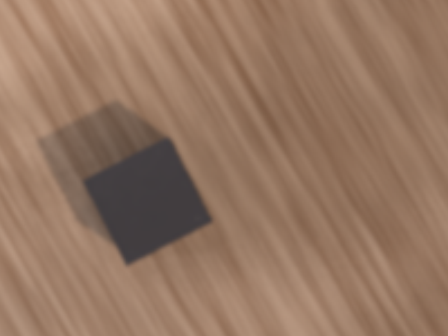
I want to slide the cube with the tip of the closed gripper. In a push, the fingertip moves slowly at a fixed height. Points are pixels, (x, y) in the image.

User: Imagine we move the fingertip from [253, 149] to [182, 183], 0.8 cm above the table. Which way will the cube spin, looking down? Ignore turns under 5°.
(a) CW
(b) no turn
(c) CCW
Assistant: b
